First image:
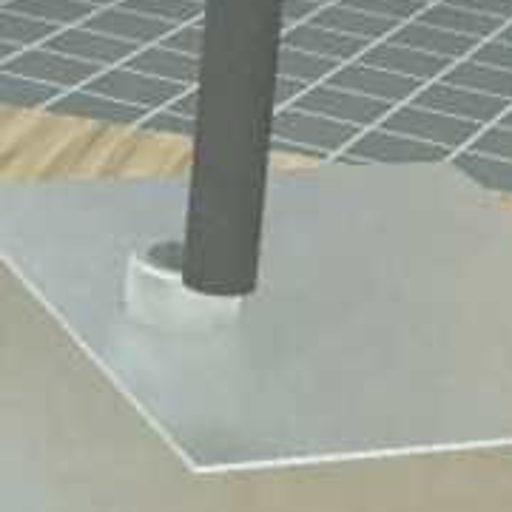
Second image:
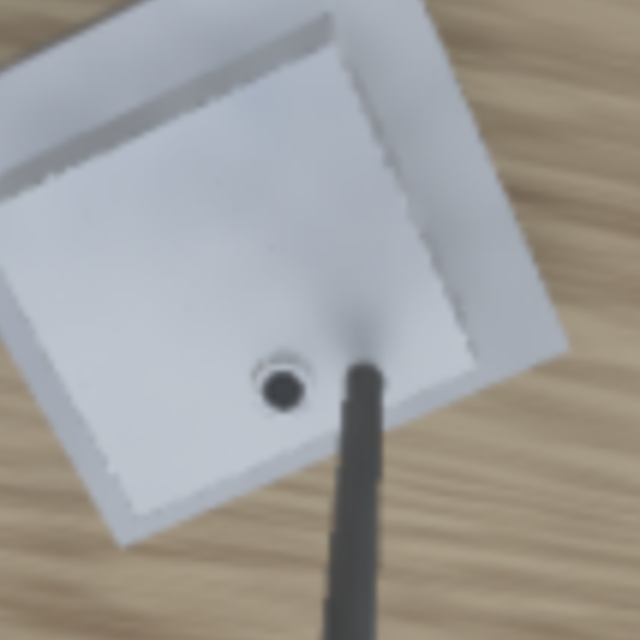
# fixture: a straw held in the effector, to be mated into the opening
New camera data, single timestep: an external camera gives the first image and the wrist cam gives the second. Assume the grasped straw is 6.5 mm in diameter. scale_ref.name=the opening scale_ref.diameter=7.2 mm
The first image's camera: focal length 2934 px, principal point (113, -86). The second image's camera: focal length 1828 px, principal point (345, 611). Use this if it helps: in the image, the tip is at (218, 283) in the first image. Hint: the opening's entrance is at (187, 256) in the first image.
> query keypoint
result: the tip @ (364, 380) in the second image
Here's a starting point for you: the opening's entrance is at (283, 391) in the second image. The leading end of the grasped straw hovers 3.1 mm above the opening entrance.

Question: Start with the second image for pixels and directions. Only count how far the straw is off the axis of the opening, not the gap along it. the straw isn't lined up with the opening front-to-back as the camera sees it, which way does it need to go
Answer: back, away from the camera
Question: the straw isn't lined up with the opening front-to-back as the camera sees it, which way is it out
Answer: forward, toward the camera
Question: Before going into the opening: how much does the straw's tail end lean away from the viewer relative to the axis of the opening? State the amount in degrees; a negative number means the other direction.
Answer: +1
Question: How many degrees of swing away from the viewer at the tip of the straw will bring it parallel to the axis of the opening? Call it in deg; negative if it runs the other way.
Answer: +1
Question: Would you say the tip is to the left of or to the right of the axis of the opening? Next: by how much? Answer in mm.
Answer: Right, 13.3 mm
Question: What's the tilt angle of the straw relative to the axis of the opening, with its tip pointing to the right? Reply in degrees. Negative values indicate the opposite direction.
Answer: +2
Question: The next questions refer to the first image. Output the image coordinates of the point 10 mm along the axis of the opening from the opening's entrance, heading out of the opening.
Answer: (198, 153)
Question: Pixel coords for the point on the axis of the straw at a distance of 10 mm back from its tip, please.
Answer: (229, 173)
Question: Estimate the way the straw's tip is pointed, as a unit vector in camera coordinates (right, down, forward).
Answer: [-0.08, 0.97, 0.22]
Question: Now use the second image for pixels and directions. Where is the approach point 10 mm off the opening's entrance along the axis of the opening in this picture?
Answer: (281, 411)
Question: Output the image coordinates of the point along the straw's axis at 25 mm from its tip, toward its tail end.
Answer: (361, 436)
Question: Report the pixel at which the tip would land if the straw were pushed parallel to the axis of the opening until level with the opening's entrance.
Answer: (364, 374)
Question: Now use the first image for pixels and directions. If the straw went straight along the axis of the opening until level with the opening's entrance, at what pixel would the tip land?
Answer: (215, 316)
